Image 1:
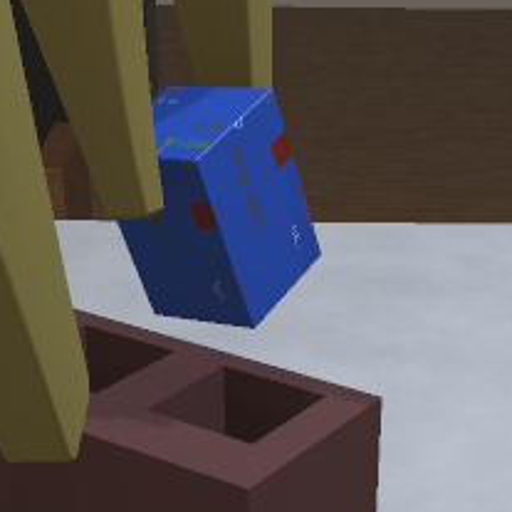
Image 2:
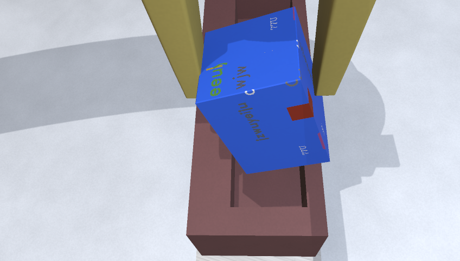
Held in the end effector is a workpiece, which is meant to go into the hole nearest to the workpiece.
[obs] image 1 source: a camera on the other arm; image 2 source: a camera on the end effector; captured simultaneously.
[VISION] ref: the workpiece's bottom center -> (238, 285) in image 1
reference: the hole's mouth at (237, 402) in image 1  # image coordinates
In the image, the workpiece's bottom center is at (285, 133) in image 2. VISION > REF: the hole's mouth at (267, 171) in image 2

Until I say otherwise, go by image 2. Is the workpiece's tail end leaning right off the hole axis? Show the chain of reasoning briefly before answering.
Bottom at (285, 133)
30 mm back along its center line: (256, 72)
If it were straight, that would be at (291, 79)
The difference has a component of 35.7 px left
At about 3.79 px/mm, that's 35.7 / 3.79 = 9.4 mm
Its tail end leans asin(9.4 / 30) = 18° that way, so its bottom points right
So: No
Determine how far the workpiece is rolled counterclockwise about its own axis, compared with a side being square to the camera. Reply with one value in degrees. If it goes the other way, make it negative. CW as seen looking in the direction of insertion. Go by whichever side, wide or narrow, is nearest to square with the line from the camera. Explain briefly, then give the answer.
Across its bottom, its midline runs from (247, 140) to (326, 126)
Square to the camera, that would run from (249, 150) to (322, 115)
So it's rolled about 19° clockwise
So: -19
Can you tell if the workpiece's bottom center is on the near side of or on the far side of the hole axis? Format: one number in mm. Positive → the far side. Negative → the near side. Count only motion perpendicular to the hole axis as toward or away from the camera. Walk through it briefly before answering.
Image 2: bottom at (285, 133), hole at (267, 171)
Image 1: bottom at (238, 285), hole at (237, 402)
Let g be the gap along the axis, d the offset away from image 2's camera, and s the offset to the right in image 2
s ≈ 5.5 mm
In image 2 it looks 12.5 mm out along the axis: 0.38 g + 0.92 d - 0.05 s = 12.5
In image 1 it looks 24.4 mm out along the axis: 0.9 g + 0.29 d + 0.32 s = 24.4
Solving: g = 23.9 mm, d = 4.0 mm
So: 4.0
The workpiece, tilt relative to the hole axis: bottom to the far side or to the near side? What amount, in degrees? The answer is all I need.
Near side, 6°
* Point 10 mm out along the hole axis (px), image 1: (236, 359)
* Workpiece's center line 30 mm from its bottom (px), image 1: (193, 156)
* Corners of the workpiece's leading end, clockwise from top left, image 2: (248, 110), (322, 94), (330, 162), (246, 174)
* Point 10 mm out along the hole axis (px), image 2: (267, 160)
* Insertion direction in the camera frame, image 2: [0.08, 0.48, 0.88]
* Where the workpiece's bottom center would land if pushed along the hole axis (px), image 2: (282, 162)
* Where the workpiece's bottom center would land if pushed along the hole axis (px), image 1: (239, 389)
